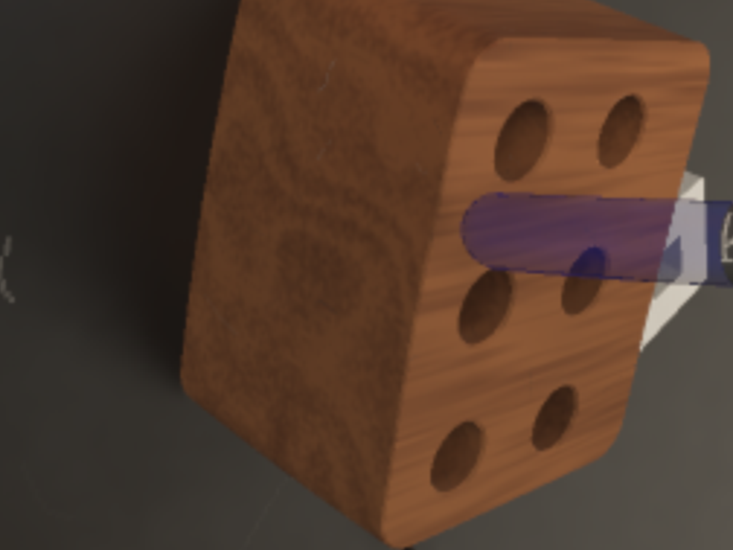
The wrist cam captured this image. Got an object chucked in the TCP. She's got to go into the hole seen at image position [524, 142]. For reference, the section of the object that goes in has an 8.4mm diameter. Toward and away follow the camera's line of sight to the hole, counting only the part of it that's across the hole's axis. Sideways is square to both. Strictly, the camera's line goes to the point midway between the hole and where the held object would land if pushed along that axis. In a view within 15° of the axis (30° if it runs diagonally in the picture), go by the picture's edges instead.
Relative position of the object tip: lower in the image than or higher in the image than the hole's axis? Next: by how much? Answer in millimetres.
lower, 11.8 mm
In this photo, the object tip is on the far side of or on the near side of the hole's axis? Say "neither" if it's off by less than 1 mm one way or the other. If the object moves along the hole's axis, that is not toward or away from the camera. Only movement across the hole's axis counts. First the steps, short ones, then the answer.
Tip at [470, 229], hole at [524, 142]
Gap along the axis ≈ 4.8 mm
Pushed straight in, it lands at [438, 212]
Its miss has a component of 49.0 px to the near side
Scale that way ≈ 4.92 px/mm
Offset = 49.0 / 4.92 = 10.0 mm
=> near side
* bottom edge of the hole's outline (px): [506, 181]
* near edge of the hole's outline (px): [503, 130]
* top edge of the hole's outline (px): [542, 103]
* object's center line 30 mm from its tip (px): [704, 242]
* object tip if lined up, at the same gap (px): [555, 157]
